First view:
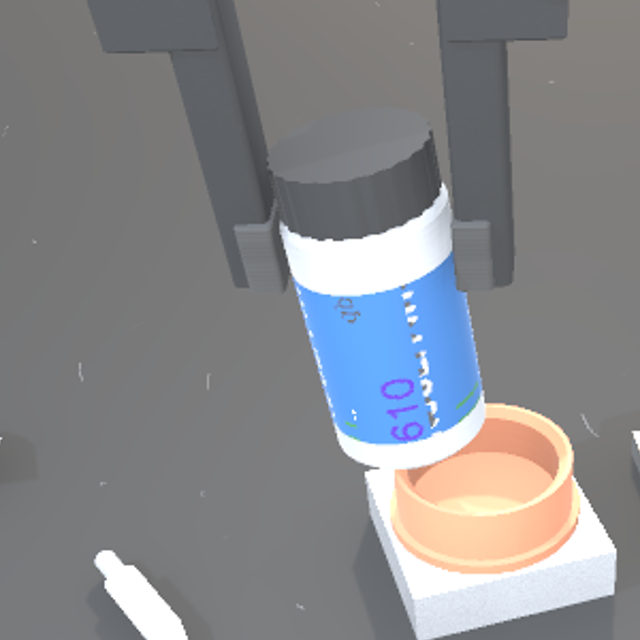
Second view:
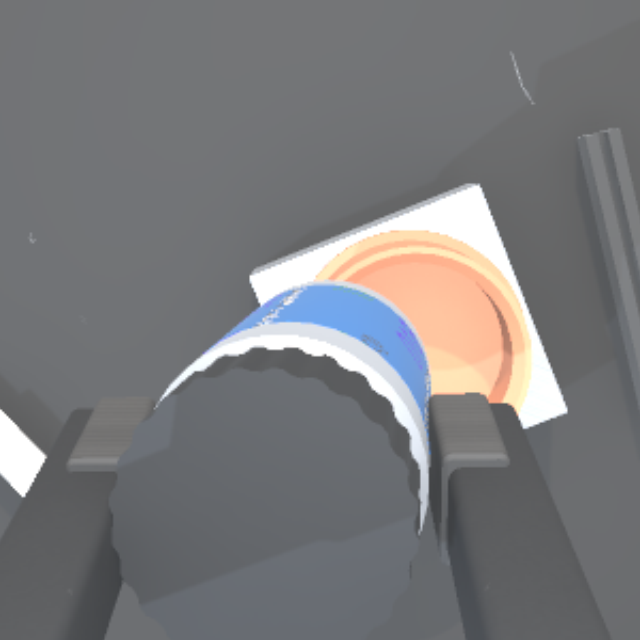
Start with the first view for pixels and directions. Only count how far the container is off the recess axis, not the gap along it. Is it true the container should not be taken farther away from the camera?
Yes
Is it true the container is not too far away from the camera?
No
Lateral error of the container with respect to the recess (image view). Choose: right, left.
Left
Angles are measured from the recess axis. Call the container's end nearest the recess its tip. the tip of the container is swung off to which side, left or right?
right
